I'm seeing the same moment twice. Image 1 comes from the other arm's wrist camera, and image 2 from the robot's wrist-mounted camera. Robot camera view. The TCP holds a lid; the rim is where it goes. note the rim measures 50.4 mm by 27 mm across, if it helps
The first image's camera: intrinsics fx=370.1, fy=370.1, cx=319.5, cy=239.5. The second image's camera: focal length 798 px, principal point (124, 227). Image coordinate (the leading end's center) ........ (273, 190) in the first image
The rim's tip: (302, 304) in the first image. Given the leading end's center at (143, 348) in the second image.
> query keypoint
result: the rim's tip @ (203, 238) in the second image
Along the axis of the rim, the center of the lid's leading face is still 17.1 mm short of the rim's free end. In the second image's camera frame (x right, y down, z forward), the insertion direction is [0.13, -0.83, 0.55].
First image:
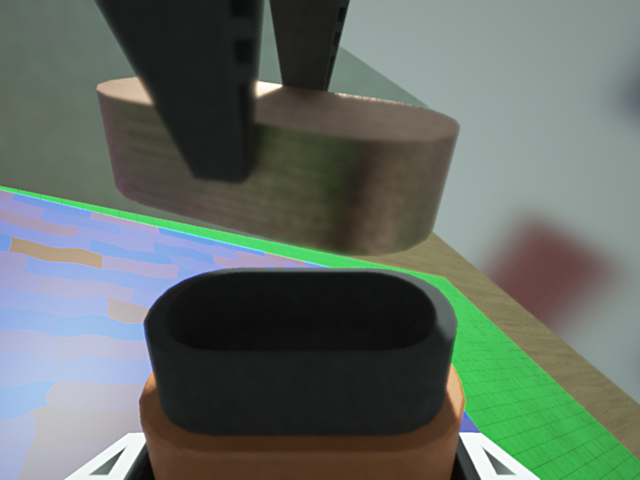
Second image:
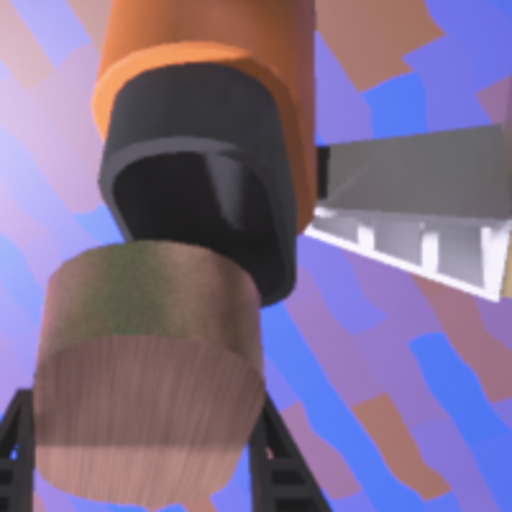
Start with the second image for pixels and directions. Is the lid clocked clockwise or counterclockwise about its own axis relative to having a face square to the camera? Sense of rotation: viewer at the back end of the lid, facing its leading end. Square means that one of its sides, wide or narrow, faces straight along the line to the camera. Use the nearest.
Clockwise
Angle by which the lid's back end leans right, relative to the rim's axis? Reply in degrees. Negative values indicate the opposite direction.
4.8
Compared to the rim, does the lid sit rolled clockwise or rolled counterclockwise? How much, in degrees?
Clockwise, 19.8 degrees
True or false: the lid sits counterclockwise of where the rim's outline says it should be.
False.
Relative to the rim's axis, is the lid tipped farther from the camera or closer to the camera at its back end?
Closer
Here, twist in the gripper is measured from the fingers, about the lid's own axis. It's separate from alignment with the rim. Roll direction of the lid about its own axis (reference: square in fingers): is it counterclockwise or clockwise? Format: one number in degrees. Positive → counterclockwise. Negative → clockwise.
-5.1
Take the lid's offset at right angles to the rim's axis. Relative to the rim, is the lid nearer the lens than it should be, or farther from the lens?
Farther
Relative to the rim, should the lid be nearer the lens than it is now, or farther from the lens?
Nearer
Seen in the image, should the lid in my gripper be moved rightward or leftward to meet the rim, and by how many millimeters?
Rightward, 7.7 mm
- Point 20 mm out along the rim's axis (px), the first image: (299, 188)
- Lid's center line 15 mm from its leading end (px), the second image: (140, 435)
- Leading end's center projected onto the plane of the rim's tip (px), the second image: (155, 257)
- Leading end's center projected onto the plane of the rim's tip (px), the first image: (278, 277)
